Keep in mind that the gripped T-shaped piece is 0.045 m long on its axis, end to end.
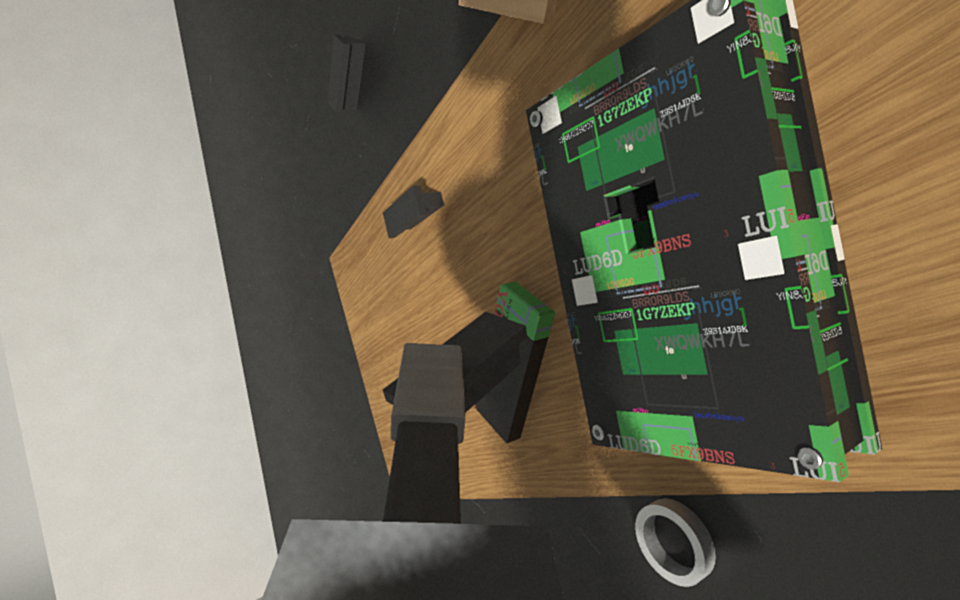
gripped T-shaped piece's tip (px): (508, 339)
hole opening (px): (633, 218)
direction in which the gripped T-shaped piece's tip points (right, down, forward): [0.66, -0.48, 0.58]
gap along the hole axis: 32.3 mm
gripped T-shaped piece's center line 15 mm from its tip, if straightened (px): (471, 348)
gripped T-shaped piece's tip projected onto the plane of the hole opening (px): (578, 321)
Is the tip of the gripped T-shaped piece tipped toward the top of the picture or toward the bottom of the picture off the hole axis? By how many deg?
20° up
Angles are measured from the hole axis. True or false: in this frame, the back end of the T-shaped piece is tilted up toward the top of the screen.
False
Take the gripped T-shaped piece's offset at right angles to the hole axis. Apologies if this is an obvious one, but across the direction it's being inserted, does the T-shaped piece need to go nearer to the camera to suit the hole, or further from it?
nearer
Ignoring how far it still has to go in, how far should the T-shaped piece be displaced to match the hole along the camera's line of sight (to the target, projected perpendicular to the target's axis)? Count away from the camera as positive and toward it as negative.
-32.8 mm
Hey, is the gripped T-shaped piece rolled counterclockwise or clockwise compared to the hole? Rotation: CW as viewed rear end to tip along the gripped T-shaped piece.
clockwise
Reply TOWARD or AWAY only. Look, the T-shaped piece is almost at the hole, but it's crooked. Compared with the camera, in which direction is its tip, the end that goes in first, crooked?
AWAY
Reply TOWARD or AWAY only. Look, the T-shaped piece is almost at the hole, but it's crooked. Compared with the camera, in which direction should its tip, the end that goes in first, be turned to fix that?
TOWARD
